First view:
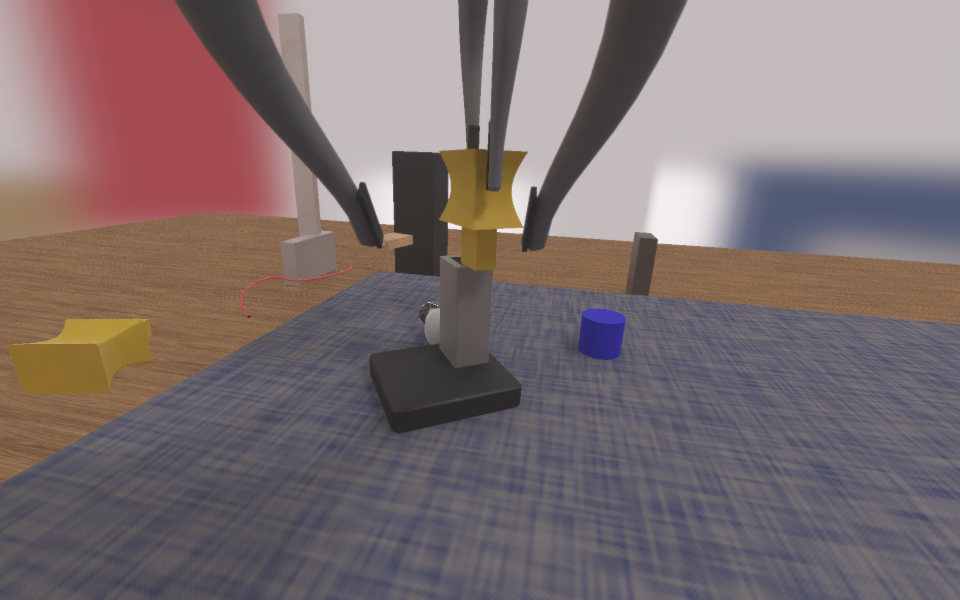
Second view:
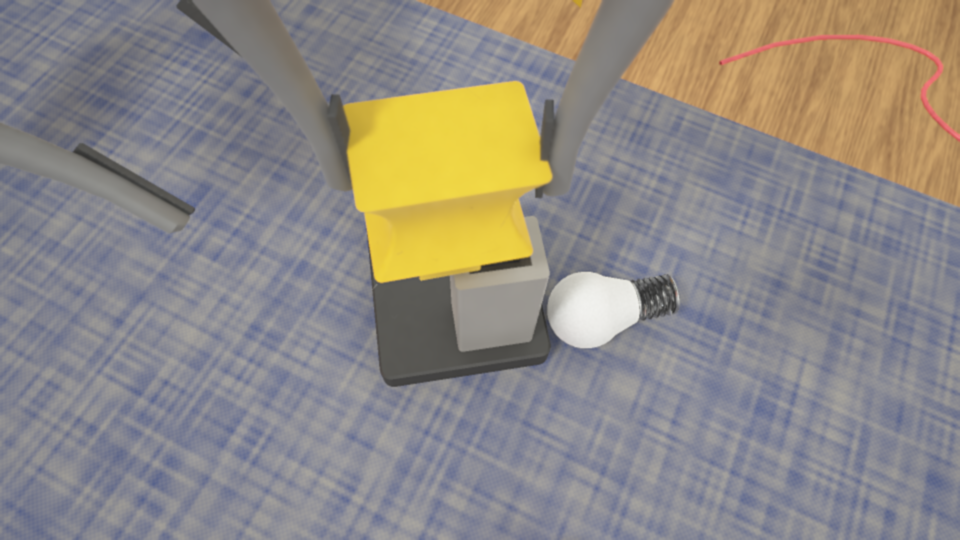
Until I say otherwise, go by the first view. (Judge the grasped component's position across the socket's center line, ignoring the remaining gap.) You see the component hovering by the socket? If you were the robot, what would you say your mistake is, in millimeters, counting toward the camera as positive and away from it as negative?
+14.4 mm
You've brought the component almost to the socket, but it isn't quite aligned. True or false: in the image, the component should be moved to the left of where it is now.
True
